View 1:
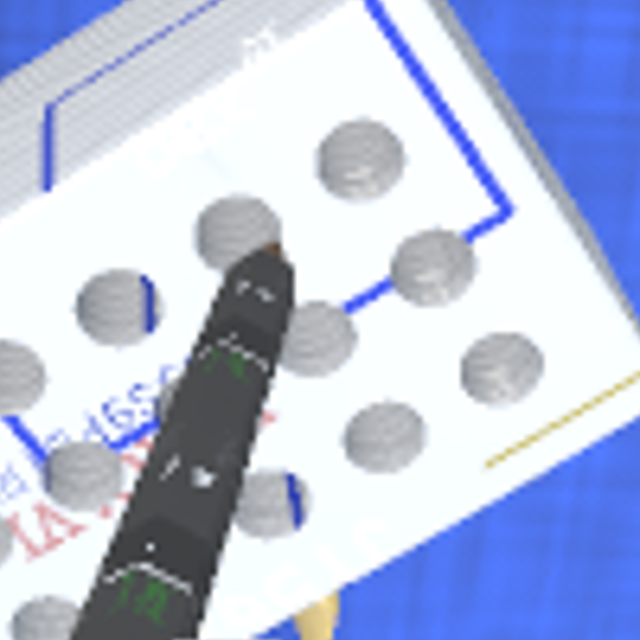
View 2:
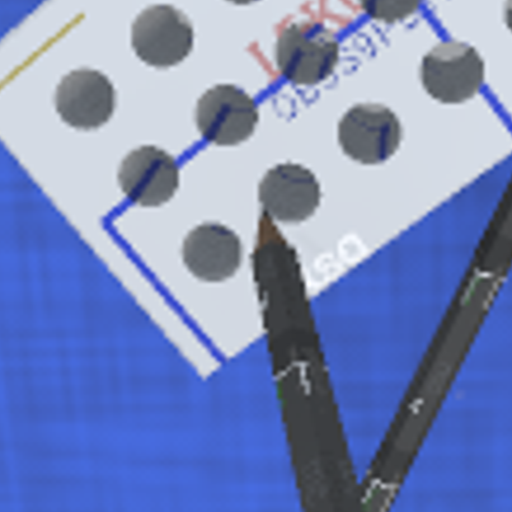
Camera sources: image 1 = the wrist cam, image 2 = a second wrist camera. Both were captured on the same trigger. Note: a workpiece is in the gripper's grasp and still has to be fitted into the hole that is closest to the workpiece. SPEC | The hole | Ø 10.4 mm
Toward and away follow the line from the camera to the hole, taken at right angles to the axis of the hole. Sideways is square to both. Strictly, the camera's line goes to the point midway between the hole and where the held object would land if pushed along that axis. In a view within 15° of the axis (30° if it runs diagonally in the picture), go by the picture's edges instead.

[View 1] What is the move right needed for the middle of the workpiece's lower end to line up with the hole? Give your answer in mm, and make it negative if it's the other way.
-4.1

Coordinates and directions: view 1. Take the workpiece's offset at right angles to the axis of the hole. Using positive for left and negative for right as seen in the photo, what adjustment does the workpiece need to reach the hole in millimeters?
+4.1 mm

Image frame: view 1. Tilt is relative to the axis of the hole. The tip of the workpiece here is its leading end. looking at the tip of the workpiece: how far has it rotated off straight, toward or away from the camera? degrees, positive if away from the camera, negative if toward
+13°

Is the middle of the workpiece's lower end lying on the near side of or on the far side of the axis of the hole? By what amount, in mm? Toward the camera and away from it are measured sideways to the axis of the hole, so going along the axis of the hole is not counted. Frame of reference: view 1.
near side, 0.6 mm

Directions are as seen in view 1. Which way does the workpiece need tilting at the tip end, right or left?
Left

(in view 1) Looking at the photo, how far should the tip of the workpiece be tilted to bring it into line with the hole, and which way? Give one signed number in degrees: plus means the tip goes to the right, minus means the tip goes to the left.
-8°
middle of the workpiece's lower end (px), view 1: (276, 242)
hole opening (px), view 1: (238, 235)
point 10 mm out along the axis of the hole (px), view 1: (244, 274)
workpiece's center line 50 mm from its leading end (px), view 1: (228, 378)
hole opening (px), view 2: (289, 193)
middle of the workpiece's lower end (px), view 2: (263, 211)
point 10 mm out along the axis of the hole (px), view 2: (284, 210)
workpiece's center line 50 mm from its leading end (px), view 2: (301, 379)
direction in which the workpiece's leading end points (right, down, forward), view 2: [-0.26, -0.53, 0.81]
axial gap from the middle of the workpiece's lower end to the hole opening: 4.9 mm
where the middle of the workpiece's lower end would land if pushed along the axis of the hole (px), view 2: (266, 203)
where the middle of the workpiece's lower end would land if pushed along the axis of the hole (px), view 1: (272, 224)

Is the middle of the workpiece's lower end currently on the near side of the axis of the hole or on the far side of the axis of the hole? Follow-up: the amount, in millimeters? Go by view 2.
far side, 2.8 mm

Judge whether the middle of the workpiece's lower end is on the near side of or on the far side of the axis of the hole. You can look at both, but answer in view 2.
far side
